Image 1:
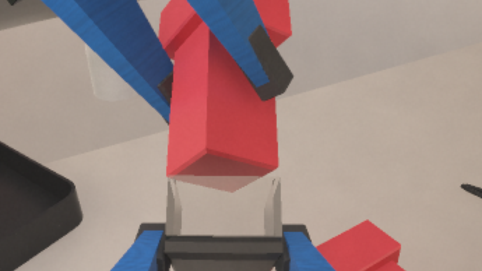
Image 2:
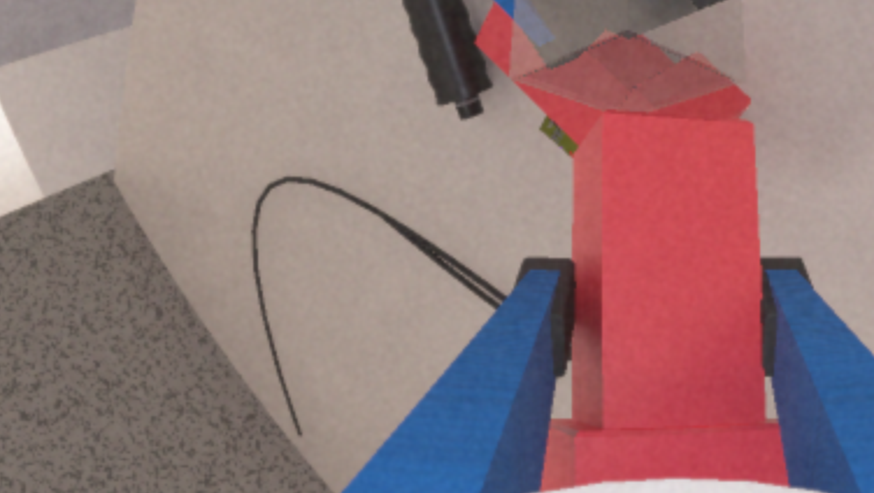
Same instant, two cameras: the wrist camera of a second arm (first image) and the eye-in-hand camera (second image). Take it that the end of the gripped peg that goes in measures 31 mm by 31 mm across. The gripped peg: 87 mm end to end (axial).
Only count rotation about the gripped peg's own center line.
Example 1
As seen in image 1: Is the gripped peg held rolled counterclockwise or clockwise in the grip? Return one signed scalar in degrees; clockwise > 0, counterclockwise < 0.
-16
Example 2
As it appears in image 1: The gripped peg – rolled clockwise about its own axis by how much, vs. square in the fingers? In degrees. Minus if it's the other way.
-16
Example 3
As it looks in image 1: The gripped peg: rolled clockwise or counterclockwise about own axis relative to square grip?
Counterclockwise
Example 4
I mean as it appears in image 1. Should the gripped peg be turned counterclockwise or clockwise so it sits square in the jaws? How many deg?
Clockwise, 16 degrees
